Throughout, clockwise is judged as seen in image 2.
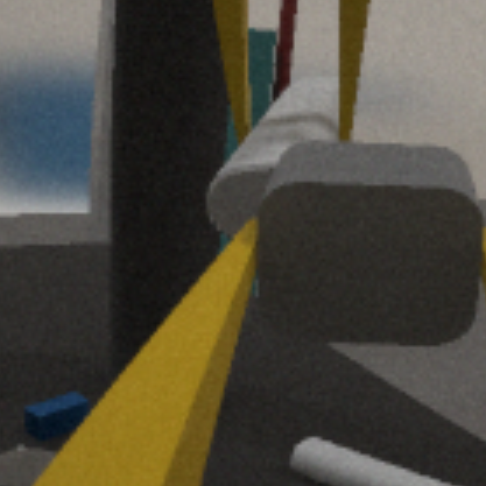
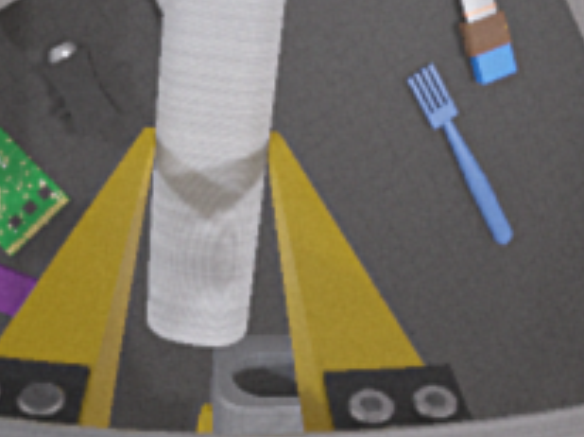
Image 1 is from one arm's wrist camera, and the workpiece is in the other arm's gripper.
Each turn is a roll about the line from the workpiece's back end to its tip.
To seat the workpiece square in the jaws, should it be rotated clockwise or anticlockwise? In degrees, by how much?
Anticlockwise, 9°
